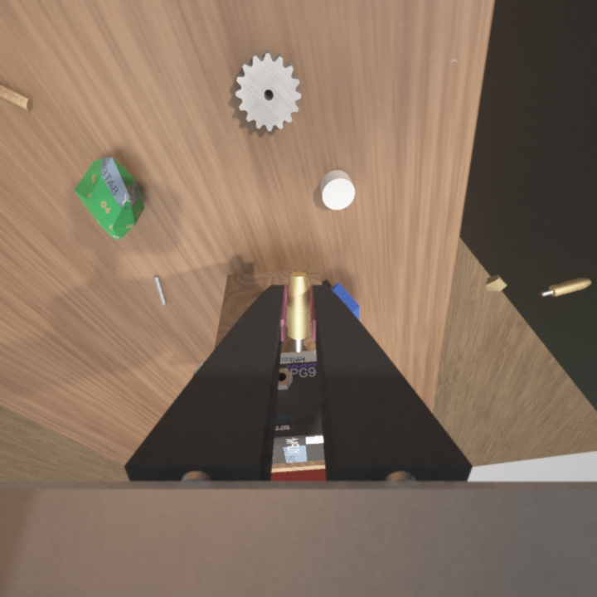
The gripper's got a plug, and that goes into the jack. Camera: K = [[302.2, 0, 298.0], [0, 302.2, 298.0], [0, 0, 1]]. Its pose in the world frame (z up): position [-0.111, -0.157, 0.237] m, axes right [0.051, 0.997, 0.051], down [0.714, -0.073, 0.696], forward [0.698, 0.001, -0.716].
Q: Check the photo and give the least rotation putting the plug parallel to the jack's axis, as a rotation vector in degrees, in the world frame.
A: [0, 19, 4]

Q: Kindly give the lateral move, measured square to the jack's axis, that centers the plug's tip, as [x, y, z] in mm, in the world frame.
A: [0.0, -10.7, 9.9]

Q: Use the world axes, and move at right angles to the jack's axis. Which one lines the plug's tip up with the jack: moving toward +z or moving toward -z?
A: +z

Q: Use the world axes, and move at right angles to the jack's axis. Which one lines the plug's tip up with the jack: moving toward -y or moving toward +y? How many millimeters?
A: 11 mm -y

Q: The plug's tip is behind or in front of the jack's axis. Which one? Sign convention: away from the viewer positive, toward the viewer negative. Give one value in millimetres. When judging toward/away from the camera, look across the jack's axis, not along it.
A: +9

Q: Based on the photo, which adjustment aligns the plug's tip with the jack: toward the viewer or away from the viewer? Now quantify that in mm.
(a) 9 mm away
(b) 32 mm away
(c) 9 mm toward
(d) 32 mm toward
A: c

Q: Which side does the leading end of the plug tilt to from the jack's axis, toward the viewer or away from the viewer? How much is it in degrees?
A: 19° toward

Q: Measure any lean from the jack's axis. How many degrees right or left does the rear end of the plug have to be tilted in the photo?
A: 5° left.

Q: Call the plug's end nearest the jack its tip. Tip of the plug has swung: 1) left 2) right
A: 1

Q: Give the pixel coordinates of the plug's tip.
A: (298, 350)

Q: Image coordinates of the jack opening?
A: (281, 376)

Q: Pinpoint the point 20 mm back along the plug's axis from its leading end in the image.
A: (298, 319)

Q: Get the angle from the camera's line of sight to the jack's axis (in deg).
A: 32

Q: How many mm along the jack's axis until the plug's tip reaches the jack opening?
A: 10 mm

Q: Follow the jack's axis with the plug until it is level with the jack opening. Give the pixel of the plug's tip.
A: (299, 360)
